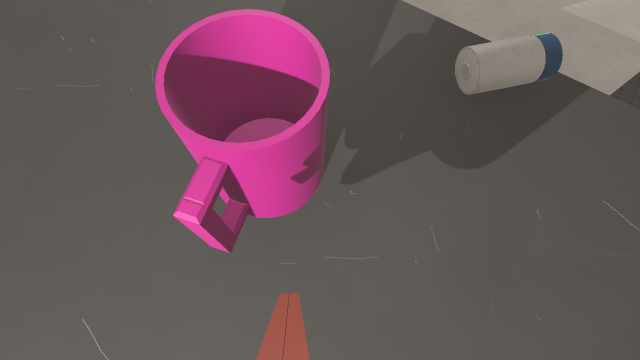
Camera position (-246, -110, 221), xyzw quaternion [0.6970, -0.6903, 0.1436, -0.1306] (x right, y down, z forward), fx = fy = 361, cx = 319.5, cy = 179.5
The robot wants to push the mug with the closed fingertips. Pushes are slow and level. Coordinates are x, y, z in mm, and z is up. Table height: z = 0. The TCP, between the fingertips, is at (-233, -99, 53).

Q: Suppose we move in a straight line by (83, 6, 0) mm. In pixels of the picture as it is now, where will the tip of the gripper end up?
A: (285, 131)

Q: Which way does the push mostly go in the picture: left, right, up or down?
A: up

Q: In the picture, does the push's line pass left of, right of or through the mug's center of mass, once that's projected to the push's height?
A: Right of it

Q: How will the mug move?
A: It slides, and turns counterclockwise by about 25° (seen from above).
